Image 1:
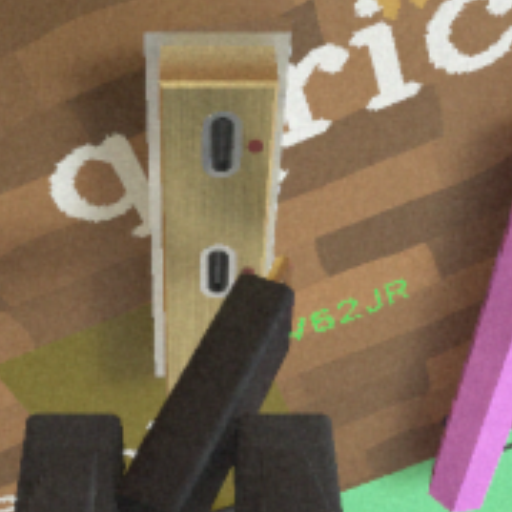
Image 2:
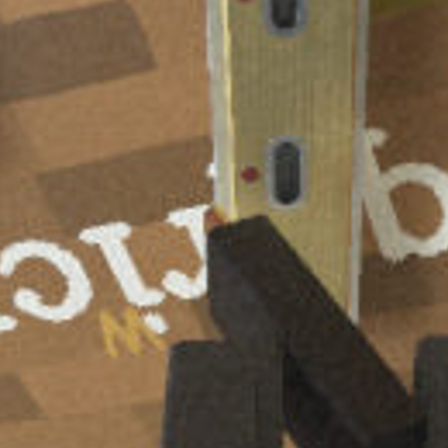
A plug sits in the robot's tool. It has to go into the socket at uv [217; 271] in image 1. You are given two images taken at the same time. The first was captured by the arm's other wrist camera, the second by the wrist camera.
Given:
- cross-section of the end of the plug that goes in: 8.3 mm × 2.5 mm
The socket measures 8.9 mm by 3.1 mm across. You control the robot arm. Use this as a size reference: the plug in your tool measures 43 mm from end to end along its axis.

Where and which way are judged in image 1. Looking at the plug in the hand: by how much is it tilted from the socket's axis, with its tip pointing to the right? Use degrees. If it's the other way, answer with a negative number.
24

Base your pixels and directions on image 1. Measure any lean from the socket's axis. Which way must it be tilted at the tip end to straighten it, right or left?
left

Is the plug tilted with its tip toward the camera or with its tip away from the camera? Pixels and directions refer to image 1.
It's tilted 2° with its tip away from the camera.

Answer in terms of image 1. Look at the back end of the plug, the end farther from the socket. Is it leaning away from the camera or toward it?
Toward it

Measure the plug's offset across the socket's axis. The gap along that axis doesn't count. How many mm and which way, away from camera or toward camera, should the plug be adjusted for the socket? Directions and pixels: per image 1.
4 mm away from the camera.

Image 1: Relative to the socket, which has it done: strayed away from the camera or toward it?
toward

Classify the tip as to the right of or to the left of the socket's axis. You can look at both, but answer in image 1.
Right

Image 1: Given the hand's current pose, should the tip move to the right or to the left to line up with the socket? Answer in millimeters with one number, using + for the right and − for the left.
-9
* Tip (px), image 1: [283, 277]
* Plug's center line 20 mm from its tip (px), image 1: [227, 381]
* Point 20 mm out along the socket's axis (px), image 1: [221, 381]
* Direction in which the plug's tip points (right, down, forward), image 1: [0.41, -0.62, 0.67]
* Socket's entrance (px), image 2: [286, 173]
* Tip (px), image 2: [213, 233]
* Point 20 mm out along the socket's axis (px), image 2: [290, 275]
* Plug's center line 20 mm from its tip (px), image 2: [285, 332]
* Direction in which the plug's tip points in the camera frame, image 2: [-0.44, -0.53, 0.73]
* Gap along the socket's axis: 6 mm
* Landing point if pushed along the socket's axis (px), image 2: [214, 206]
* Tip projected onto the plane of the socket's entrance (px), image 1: [280, 249]

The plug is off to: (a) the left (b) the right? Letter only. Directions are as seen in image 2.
a

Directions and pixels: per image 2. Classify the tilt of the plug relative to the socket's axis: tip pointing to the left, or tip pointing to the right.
Left

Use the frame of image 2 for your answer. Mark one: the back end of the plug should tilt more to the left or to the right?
left
